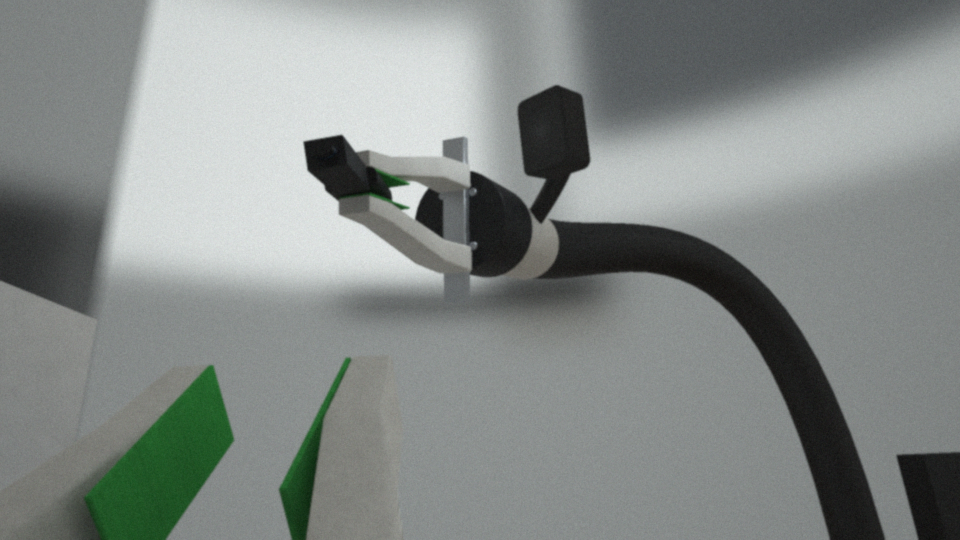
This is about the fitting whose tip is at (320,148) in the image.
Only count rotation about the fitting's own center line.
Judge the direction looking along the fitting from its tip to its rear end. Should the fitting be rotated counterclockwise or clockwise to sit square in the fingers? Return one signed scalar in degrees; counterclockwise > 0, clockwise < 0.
-9
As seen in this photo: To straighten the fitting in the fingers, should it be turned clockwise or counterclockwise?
Clockwise
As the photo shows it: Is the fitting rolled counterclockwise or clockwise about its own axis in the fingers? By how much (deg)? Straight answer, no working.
Counterclockwise, 9°
